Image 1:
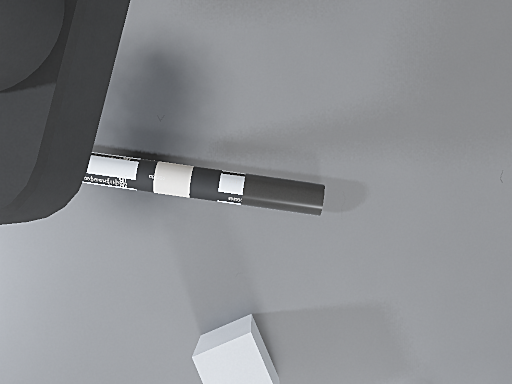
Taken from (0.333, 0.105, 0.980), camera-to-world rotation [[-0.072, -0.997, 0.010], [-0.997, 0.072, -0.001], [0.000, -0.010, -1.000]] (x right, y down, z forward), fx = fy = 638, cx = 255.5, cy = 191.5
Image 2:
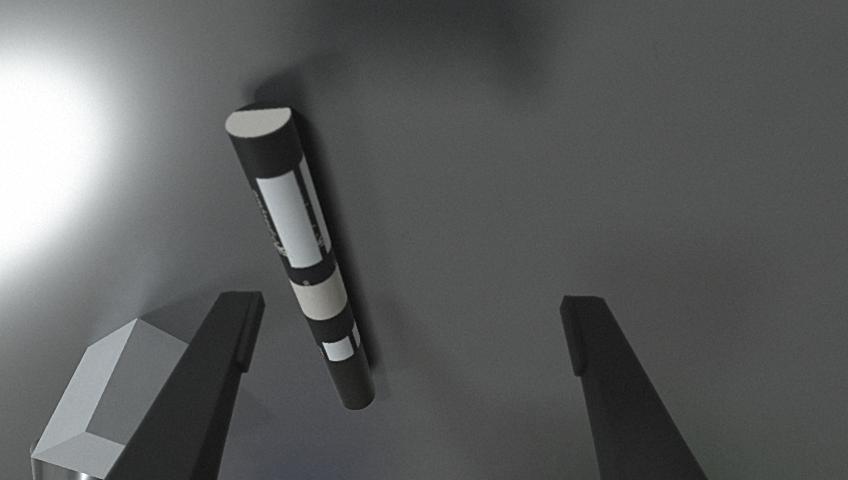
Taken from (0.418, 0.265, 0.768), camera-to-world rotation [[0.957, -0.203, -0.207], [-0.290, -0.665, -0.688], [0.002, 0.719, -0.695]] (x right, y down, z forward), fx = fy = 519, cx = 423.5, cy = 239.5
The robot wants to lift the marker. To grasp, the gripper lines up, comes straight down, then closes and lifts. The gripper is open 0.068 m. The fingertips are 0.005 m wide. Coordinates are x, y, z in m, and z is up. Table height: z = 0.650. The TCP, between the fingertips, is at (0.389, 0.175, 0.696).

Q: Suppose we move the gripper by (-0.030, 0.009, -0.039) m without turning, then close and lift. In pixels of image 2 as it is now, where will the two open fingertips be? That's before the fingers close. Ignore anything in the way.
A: (180, 187) and (423, 191)

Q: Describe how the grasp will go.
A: It's held firmly, and lifts cleanly.

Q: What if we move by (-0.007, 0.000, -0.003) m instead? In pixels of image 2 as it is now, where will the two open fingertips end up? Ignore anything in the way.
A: (240, 292) and (529, 296)

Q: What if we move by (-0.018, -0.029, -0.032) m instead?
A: (281, 280) and (495, 283)
